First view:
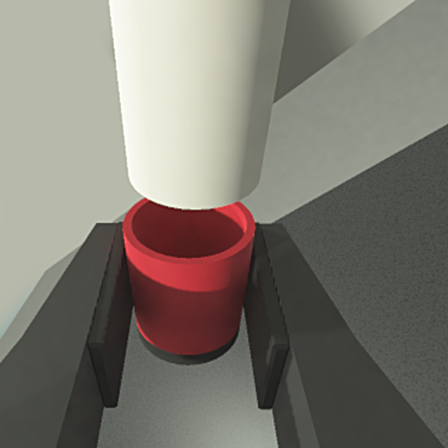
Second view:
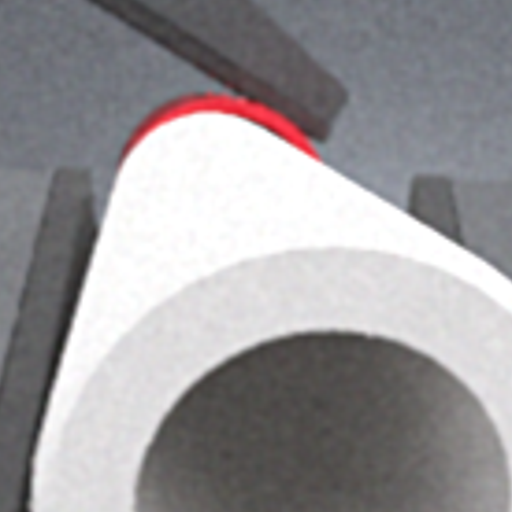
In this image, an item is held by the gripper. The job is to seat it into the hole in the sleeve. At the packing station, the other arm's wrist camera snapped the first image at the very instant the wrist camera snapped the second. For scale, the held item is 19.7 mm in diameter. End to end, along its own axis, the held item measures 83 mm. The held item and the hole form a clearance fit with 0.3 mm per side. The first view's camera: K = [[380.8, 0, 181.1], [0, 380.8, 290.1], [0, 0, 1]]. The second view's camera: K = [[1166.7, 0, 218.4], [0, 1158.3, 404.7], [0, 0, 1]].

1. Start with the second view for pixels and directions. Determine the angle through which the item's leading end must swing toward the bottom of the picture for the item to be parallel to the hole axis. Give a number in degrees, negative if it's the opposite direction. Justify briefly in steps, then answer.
Leading end at (208, 214)
50 mm back along its center line: (247, 314)
If it were straight, that would be at (282, 326)
The difference has a component of 12.8 px toward the top of the picture
At about 15.83 px/mm, that's 12.8 / 15.83 = 0.8 mm
Its back end leans asin(0.8 / 50) = 1° that way, so its leading end points toward the bottom of the picture
=> -1
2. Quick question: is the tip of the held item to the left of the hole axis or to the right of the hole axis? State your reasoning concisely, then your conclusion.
Leading end at (208, 214), hole at (226, 208)
Gap along the axis ≈ 11.2 mm
Pushed straight in, it lands at (199, 200)
Its miss has a component of 26.8 px to the left
Scale that way ≈ 8.93 px/mm
Offset = 26.8 / 8.93 = 3.0 mm
=> left
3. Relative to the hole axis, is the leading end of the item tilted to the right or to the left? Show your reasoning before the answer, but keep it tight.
Leading end at (208, 214)
50 mm back along its center line: (247, 314)
If it were straight, that would be at (282, 326)
The difference has a component of 35.7 px to the left
At about 16.19 px/mm, that's 35.7 / 16.19 = 2.2 mm
Its back end leans asin(2.2 / 50) = 3° that way, so its leading end points to the right
=> right
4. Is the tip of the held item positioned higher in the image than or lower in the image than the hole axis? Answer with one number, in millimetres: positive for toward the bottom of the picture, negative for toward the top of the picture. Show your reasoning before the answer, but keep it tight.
Leading end at (208, 214), hole at (226, 208)
Gap along the axis ≈ 11.2 mm
Pushed straight in, it lands at (199, 200)
Its miss has a component of 8.2 px toward the top of the picture
Scale that way ≈ 8.96 px/mm
Offset = 8.2 / 8.96 = 0.9 mm
=> -0.9
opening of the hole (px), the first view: (188, 221)
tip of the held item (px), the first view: (194, 170)
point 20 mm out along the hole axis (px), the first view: (189, 102)
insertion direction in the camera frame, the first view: [0.01, 0.71, 0.70]
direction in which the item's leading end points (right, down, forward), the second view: [-0.06, -0.28, 0.96]
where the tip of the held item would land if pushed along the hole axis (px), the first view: (193, 231)
